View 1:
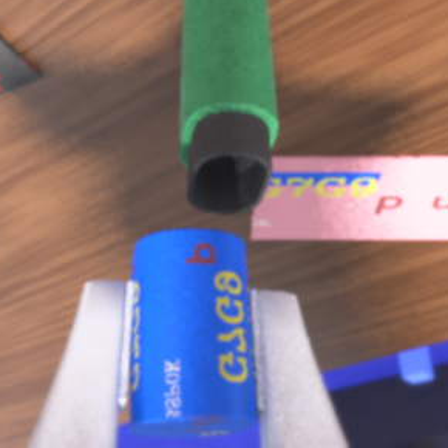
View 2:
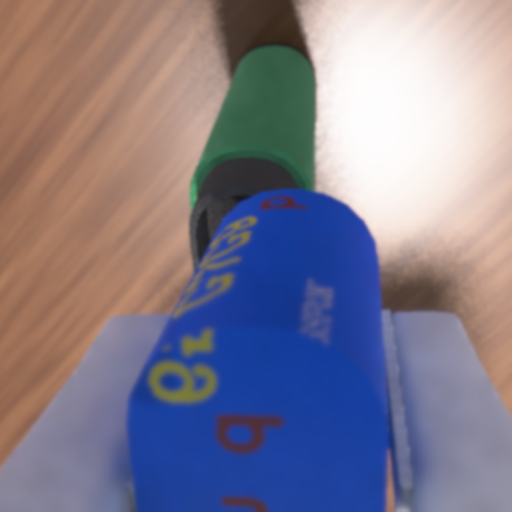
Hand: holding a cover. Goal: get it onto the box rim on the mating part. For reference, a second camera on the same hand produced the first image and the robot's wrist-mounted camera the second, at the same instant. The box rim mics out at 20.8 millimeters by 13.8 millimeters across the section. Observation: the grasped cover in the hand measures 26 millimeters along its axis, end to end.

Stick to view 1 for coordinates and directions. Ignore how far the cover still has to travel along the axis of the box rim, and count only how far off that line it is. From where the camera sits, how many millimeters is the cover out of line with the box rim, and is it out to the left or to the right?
7.3 mm, to the left
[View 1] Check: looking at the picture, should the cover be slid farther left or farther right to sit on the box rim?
Farther right
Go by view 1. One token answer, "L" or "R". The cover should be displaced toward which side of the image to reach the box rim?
R
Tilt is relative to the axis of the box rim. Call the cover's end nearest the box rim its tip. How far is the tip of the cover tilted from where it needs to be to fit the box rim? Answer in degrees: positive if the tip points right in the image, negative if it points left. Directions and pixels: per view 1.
-2.1°
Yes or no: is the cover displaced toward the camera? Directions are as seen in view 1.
No
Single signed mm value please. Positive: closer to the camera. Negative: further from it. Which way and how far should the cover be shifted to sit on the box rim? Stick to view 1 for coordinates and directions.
2.2
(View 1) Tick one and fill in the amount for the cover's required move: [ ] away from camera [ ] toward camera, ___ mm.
Toward camera, 2.2 mm
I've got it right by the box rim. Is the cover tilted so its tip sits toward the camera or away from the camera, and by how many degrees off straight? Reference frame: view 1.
Tip toward the camera, 8.3°
